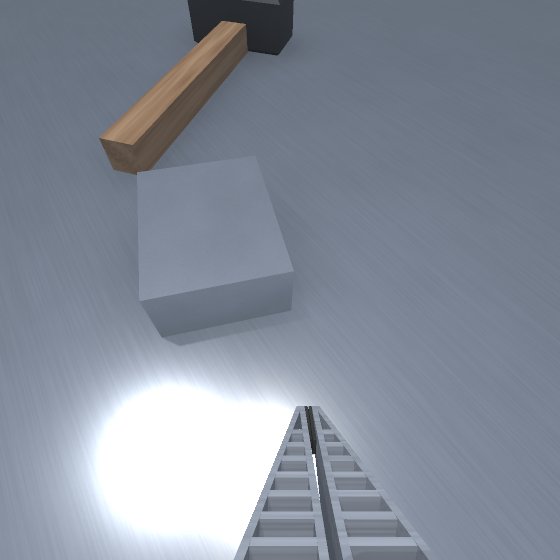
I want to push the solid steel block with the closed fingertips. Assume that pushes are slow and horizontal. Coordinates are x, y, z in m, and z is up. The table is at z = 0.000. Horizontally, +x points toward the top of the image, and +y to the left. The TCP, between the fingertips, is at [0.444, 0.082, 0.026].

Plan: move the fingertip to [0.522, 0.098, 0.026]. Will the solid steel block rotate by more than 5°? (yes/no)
yes

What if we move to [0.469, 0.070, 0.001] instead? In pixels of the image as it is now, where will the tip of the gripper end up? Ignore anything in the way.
[330, 367]

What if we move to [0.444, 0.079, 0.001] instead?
[311, 430]
